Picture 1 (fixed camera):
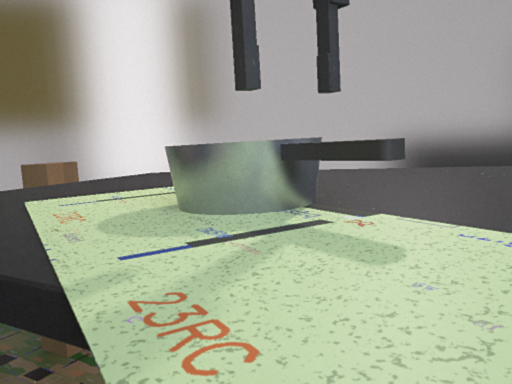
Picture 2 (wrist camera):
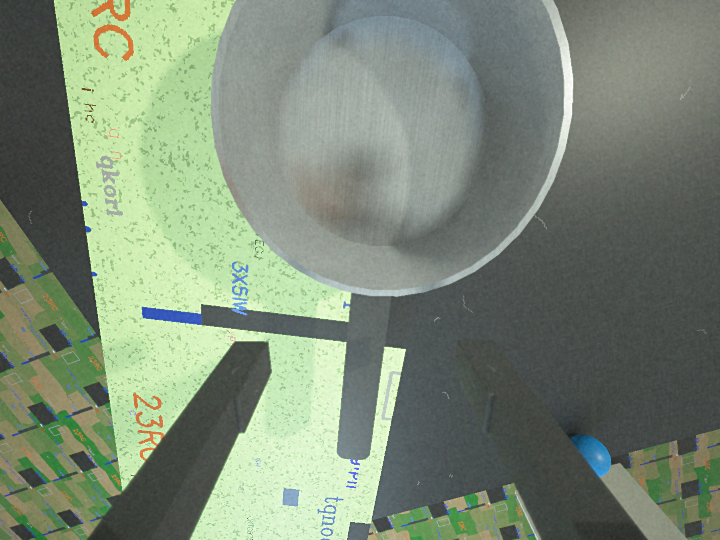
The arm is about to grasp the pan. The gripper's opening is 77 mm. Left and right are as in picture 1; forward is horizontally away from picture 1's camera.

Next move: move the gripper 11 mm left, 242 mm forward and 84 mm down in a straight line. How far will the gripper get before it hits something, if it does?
About 180 mm
